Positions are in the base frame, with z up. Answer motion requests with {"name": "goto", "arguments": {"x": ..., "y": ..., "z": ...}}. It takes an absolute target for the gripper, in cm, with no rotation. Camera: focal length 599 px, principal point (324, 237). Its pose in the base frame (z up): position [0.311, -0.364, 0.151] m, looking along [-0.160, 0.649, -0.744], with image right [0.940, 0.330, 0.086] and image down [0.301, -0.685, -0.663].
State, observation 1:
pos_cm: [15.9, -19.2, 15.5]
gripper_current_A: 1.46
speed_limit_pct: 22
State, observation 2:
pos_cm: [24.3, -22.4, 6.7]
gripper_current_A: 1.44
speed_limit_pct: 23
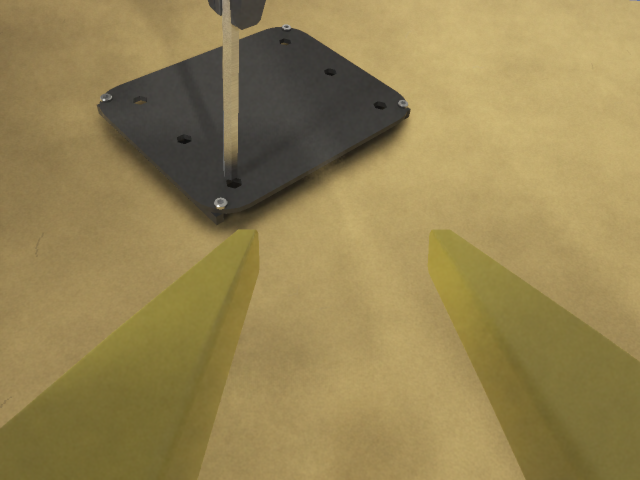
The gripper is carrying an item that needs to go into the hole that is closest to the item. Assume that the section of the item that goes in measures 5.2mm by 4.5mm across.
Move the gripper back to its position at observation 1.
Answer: {"name": "goto", "arguments": {"x": 15.9, "y": -19.2, "z": 15.5}}
